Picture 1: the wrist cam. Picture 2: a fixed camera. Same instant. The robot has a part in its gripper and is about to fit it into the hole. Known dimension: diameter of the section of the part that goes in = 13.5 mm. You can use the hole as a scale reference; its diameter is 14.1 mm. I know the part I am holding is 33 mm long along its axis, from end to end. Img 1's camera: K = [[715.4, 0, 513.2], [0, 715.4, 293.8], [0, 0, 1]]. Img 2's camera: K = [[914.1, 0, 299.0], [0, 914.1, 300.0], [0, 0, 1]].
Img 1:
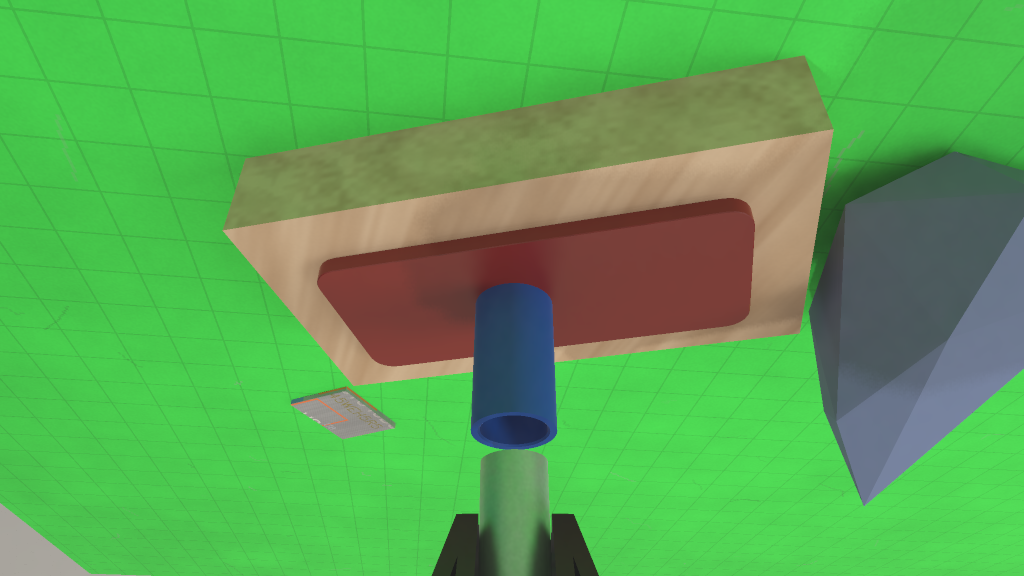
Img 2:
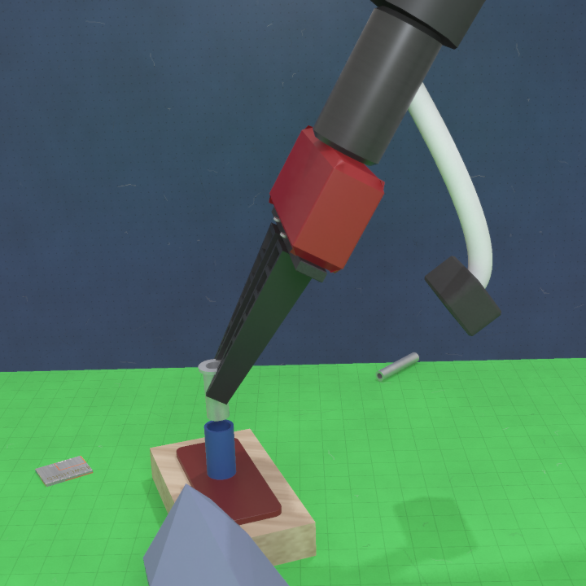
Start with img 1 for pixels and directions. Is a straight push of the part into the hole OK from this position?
Yes. It's lined up and straight, so push it straight in.
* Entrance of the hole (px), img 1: (513, 431)
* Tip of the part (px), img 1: (514, 462)
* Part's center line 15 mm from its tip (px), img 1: (514, 538)
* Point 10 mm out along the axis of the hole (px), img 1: (513, 478)
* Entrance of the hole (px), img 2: (218, 425)
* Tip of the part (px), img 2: (218, 415)
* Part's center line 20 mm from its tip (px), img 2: (215, 385)
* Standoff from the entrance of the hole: 6.6 mm
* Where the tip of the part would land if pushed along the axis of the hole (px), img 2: (218, 425)
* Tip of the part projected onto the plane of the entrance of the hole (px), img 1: (514, 431)
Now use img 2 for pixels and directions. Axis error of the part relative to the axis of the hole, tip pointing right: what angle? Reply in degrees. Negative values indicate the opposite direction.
1
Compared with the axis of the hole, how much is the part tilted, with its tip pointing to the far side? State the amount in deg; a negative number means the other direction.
1
